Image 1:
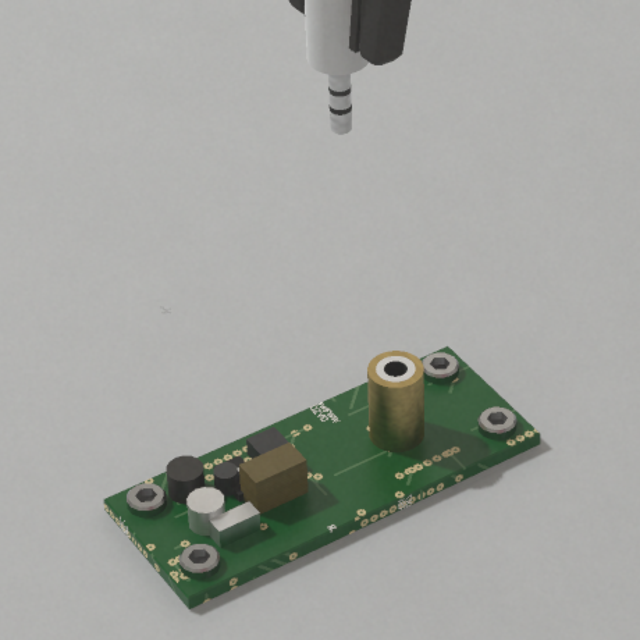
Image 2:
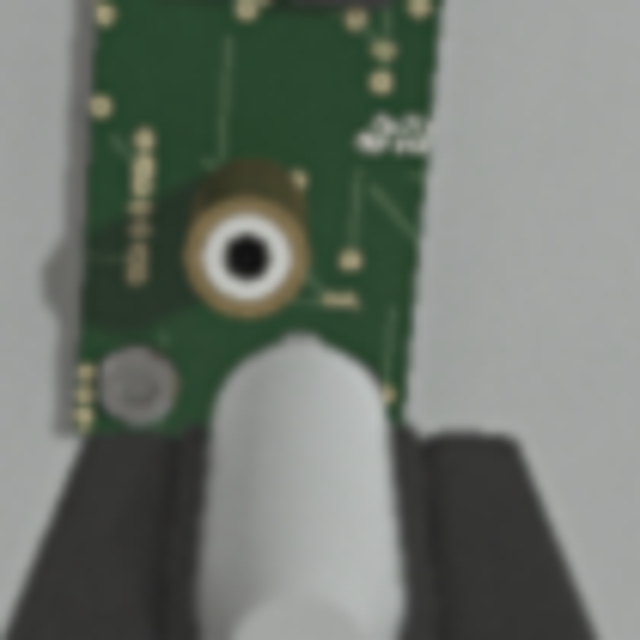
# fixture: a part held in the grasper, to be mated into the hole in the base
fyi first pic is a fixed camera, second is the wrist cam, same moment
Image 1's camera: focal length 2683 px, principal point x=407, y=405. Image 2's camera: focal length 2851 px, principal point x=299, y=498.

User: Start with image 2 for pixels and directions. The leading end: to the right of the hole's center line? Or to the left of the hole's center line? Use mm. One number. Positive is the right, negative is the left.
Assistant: 4.2
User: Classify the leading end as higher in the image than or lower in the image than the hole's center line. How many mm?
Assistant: higher, 6.7 mm
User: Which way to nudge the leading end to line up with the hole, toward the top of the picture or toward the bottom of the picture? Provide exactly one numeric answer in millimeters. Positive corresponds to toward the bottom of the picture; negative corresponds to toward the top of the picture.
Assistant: 6.7
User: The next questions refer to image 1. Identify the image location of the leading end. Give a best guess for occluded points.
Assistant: x=341, y=130
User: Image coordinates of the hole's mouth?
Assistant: x=395, y=369
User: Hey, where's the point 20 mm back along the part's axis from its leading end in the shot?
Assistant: x=337, y=24
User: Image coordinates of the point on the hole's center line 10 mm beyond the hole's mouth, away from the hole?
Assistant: x=394, y=324
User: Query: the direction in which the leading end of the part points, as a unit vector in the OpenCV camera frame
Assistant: [0.01, 0.75, 0.67]
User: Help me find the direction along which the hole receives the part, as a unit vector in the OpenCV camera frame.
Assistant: [0.01, 0.75, 0.67]
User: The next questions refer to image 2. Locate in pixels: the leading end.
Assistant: x=299, y=358
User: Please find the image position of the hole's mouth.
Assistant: x=247, y=257
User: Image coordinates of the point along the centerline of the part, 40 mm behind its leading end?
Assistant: x=299, y=589
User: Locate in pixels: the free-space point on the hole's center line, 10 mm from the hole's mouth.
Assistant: x=244, y=290
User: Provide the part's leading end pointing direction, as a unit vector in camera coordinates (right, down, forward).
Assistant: [0.00, -0.33, 0.94]
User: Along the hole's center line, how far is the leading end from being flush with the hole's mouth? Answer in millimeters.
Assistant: 51.0 mm
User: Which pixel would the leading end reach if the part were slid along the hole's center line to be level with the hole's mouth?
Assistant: x=299, y=175
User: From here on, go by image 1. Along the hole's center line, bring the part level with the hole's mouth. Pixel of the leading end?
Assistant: x=349, y=372
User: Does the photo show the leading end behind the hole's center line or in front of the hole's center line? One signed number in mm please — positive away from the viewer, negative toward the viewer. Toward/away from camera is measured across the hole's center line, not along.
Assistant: -0.6
